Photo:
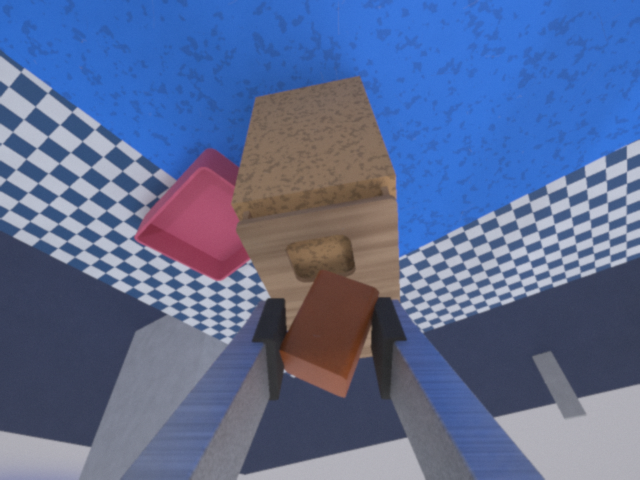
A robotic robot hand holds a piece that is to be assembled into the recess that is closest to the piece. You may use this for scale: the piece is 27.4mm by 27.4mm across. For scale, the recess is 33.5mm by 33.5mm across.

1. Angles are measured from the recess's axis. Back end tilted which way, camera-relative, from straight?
Away from the camera.
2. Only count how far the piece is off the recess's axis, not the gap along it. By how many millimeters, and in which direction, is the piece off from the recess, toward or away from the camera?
7.5 mm toward the camera
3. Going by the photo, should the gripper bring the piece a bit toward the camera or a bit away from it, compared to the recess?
A bit away from the camera, 7.5 mm.
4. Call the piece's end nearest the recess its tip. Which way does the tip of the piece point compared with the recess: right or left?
Right
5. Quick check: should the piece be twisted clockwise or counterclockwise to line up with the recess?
counterclockwise
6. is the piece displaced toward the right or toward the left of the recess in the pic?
toward the right
